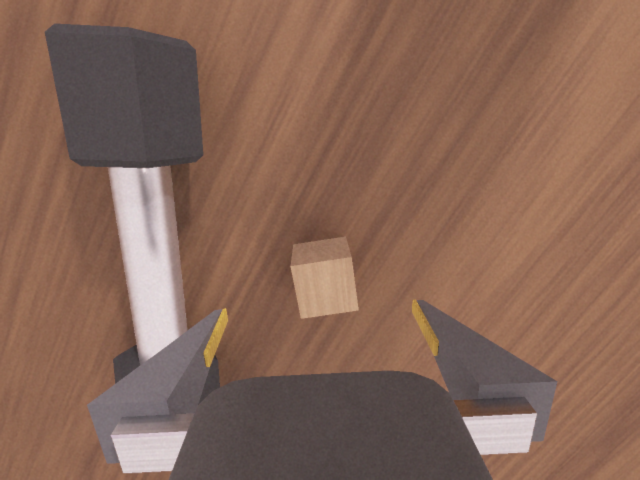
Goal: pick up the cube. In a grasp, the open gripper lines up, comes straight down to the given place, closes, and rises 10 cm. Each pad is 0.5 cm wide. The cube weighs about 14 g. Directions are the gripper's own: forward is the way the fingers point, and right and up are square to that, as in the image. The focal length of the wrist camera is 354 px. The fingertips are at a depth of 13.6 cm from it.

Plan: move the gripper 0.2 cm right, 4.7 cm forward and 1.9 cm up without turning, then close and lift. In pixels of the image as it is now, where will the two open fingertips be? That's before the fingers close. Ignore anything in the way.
[248, 228] and [392, 222]

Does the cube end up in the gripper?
No
